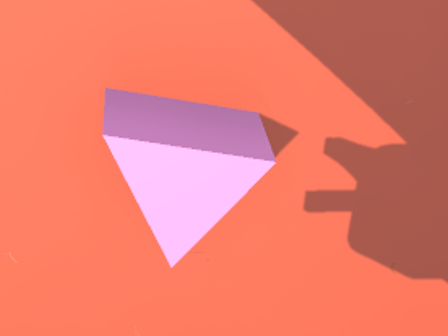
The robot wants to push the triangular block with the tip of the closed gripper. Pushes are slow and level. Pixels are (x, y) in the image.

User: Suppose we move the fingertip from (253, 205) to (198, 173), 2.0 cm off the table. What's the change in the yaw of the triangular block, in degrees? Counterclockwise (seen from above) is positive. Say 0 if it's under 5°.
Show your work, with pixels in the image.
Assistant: In the image, it goes mostly left.
The center of mass is at (180, 163).
The push's line passes through the center of mass.
Pushing left, through the center of mass, slides it with almost no turn.
Answer: 0
